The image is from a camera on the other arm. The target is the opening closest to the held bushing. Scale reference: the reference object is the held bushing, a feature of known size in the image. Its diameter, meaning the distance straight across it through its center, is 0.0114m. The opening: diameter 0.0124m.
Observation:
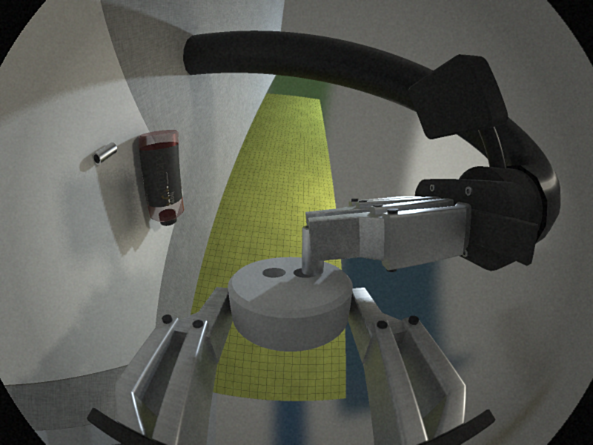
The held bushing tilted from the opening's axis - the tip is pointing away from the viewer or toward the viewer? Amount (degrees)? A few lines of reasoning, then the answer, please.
If it were straight, the held bushing would be seen about 66° from end-on
It's seen about 66° from end-on
Its rear end leans 66 - 66 = 0°
So: 0 degrees
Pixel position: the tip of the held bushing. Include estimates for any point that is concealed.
[312, 271]
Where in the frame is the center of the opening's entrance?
[305, 272]
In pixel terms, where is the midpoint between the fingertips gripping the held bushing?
[308, 234]
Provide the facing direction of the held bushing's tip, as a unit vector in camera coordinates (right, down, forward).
[-0.01, 0.98, 0.19]
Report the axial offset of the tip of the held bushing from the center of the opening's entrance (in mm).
1.1 mm
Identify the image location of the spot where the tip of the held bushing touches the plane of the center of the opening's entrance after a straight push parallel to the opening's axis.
[312, 272]
